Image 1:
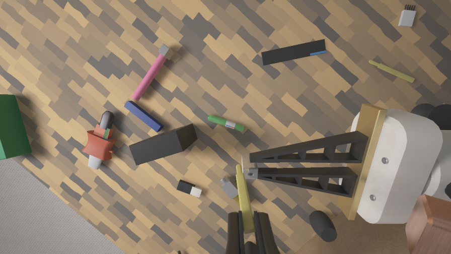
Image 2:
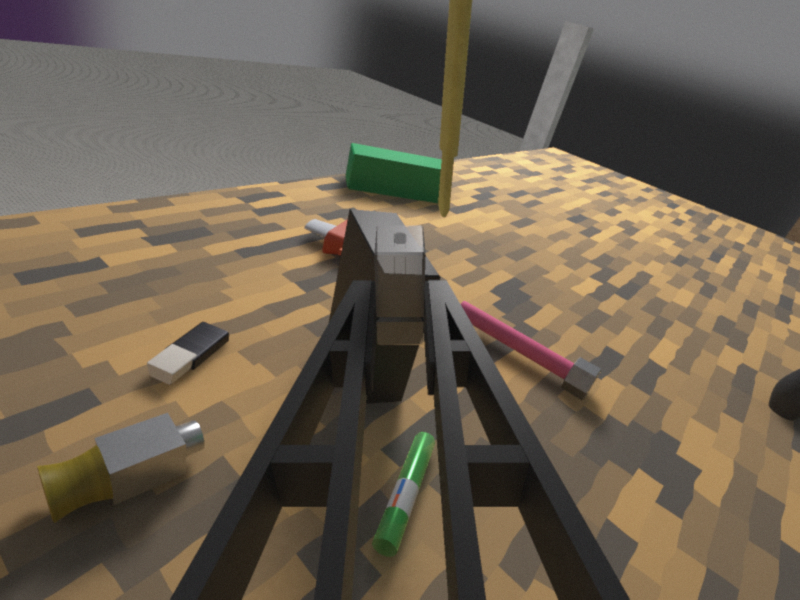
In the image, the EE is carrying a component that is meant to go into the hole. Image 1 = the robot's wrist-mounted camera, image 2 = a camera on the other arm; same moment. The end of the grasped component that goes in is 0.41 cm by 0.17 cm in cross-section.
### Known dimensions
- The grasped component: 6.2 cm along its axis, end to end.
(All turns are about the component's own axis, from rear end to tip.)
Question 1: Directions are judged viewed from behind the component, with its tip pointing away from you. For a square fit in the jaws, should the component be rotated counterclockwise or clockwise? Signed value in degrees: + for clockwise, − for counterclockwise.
13
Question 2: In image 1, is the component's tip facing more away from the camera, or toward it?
Away
